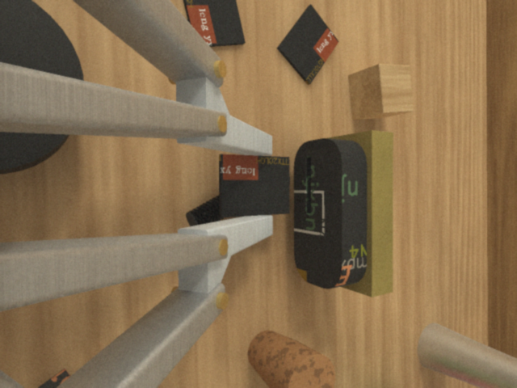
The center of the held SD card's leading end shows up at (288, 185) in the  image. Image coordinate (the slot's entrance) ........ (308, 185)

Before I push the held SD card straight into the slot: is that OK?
Yes. It's lined up and straight, so guide it straight in.

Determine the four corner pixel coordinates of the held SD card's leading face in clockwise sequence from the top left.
(286, 157), (289, 157), (290, 213), (287, 213)

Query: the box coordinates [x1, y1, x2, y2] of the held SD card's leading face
[286, 157, 290, 213]

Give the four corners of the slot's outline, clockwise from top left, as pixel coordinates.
(306, 157), (310, 156), (310, 213), (306, 213)

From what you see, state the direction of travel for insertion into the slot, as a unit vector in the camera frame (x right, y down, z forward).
[0.86, -0.02, 0.52]

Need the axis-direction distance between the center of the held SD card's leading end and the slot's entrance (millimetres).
11.0 mm

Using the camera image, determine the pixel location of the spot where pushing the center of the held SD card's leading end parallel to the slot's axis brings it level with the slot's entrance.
(308, 185)

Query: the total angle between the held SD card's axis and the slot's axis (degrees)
0.1°
